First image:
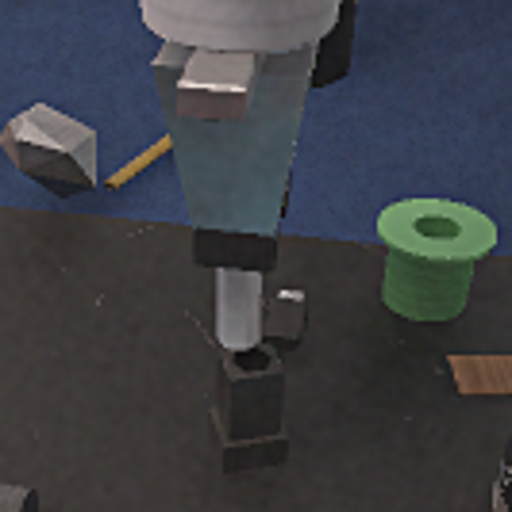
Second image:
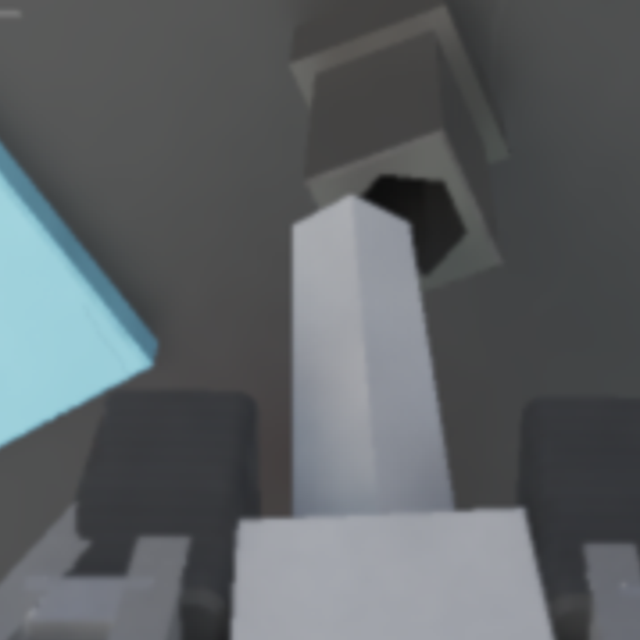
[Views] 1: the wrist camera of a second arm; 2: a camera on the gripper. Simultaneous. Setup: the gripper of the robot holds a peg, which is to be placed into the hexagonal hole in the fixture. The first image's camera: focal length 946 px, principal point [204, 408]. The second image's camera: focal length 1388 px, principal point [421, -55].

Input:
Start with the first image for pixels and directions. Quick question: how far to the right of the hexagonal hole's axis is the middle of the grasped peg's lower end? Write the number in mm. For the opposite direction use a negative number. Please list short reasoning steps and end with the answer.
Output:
Tip at [238, 339], hexagonal hole at [251, 359]
Gap along the axis ≈ 9.7 mm
Pushed straight in, it lands at [237, 368]
Its miss has a component of 13.8 px to the left
Scale that way ≈ 3.78 px/mm
Offset = 13.8 / 3.78 = 3.7 mm
So: -3.7
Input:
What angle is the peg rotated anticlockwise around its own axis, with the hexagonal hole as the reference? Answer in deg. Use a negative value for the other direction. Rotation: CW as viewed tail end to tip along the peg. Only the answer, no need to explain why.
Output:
-23
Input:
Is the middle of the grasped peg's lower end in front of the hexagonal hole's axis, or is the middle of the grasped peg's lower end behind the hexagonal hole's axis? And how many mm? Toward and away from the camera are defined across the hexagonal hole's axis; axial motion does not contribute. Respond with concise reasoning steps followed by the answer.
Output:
The first image: tip at [238, 339], hexagonal hole at [251, 359]
The second image: tip at [350, 254], hexagonal hole at [404, 225]
Let g be the gap along the axis, d the offset away from the first image's camera, and s the offset to the right in the first image
s ≈ -3.6 mm
In the first image it looks 5.1 mm out along the axis: 0.79 g + 0.62 d + 0.01 s = 5.1
In the second image it looks -4.4 mm across the axis (right is positive): 1.0 d + 0.06 s = -4.4
Solving: g = 9.8 mm, d = -4.2 mm
So: 4.2 mm in front
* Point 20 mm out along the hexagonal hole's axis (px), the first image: [254, 297]
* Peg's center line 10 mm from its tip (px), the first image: [239, 306]
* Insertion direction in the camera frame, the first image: [-0.01, 0.75, 0.66]
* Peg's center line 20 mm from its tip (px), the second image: [362, 408]
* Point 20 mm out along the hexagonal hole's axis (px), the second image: [408, 364]
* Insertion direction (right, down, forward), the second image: [-0.03, -0.33, 0.94]
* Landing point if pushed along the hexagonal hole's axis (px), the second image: [352, 193]
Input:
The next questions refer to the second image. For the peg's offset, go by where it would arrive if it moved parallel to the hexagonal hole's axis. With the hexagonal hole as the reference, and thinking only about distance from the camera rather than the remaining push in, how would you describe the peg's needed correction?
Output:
Further from the camera
